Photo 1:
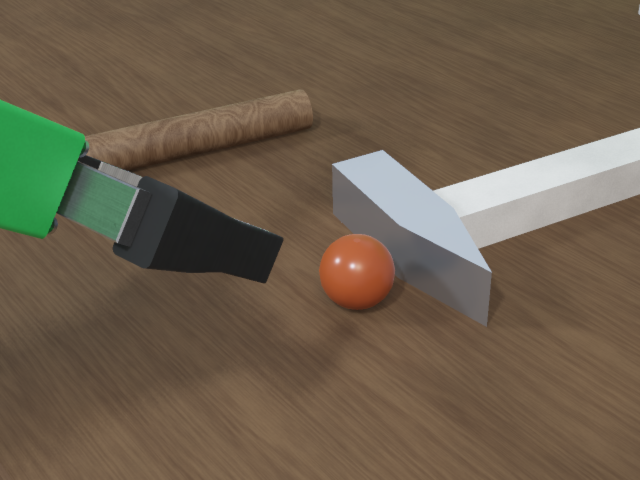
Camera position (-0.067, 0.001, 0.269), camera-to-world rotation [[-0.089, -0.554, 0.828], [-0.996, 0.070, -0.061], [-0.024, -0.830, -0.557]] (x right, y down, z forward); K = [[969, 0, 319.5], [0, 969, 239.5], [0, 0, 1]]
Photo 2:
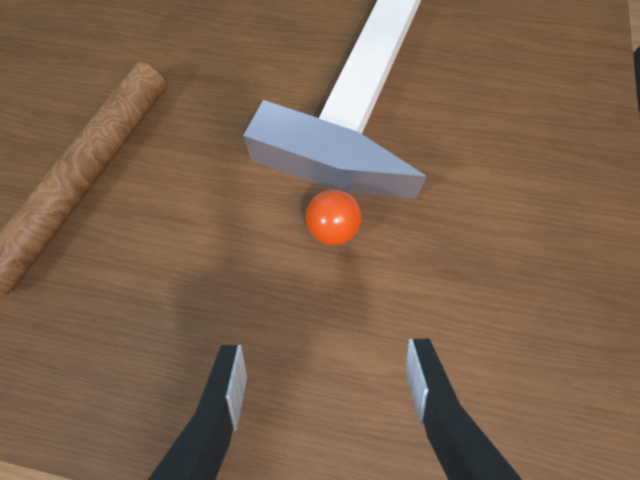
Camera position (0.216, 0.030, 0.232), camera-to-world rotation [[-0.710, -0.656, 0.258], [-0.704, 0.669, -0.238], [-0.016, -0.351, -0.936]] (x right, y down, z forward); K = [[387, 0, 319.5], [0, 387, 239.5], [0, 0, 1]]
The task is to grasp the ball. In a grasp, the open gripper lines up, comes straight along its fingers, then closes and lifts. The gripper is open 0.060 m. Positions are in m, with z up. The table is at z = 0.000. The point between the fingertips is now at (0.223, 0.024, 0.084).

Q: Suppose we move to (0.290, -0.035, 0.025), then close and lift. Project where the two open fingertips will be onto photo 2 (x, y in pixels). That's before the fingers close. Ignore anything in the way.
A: (263, 209) and (364, 205)

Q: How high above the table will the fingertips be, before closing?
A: 0.025 m

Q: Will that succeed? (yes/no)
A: yes

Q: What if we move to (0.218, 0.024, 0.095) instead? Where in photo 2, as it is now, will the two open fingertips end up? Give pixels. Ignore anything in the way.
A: (245, 368) and (422, 362)
